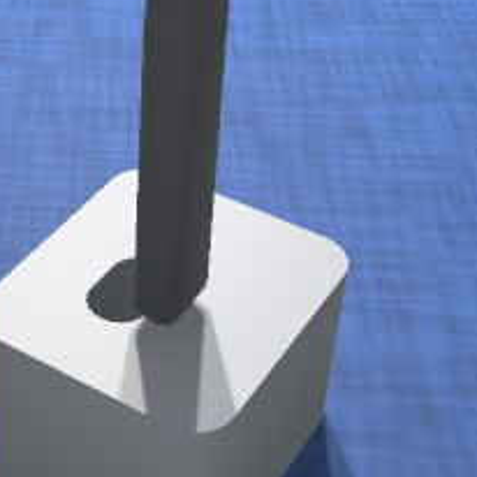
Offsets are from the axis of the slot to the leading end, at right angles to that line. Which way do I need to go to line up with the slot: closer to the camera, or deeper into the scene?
Deeper into the scene.

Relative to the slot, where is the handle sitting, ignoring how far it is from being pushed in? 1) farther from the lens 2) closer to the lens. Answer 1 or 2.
2

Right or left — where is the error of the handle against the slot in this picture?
Right

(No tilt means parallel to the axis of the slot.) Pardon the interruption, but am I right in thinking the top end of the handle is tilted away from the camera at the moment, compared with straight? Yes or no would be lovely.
No
